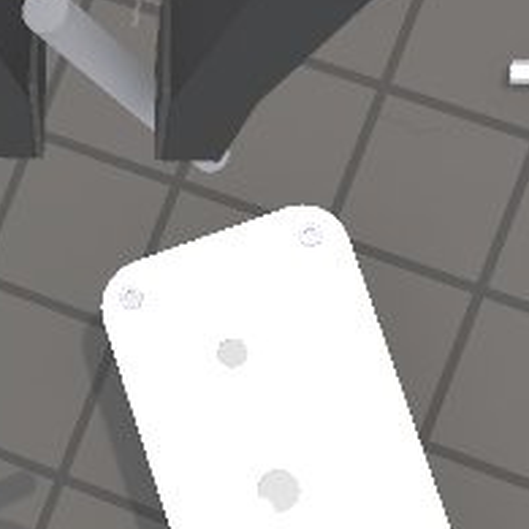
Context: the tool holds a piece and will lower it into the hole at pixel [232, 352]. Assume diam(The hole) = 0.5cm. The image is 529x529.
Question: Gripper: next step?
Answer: Tilt the piece's top 9° right, pivoting on its leading end. Shift the piece 8.0 mm left and 9.9 mm down in the image. Then slide it straight in.

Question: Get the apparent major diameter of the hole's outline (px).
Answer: 31 px

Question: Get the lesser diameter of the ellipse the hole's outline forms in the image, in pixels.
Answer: 31 px

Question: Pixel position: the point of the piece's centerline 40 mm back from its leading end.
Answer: [82, 41]

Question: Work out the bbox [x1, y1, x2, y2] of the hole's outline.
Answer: [216, 337, 247, 368]

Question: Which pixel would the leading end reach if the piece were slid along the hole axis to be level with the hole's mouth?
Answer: [281, 290]

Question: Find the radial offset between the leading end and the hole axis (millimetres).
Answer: 12.7 mm
